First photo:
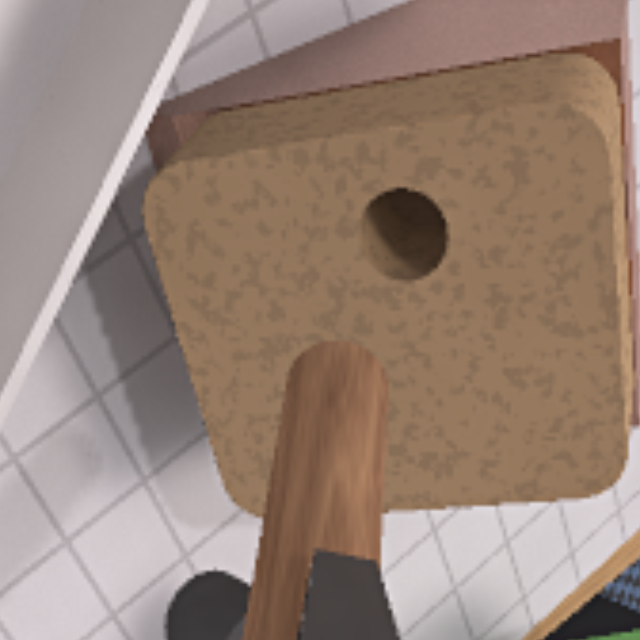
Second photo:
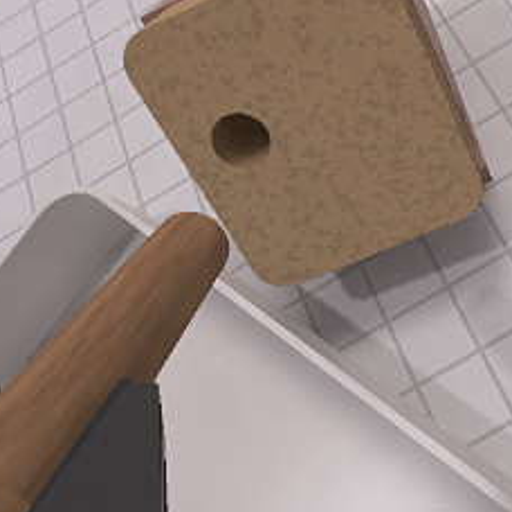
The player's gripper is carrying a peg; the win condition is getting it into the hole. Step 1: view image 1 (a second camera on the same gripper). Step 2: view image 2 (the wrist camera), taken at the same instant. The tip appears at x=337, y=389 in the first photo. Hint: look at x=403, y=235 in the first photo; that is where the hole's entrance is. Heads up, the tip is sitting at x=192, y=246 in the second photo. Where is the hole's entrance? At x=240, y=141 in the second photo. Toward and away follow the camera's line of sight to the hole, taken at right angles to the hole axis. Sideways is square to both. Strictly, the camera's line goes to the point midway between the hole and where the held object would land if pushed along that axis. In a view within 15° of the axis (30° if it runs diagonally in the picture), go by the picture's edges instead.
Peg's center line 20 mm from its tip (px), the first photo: x=328, y=467
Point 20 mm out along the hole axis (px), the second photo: x=224, y=173
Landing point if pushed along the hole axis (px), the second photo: x=244, y=140
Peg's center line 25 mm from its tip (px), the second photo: x=147, y=305
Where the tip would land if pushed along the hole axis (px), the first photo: x=403, y=241
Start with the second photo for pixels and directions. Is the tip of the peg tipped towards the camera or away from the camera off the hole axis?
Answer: Away
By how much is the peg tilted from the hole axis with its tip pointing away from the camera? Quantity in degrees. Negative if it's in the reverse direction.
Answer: 7
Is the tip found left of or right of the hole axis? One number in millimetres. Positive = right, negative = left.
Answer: 1
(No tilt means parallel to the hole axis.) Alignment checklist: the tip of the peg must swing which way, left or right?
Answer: left
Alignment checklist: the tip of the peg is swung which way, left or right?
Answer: right
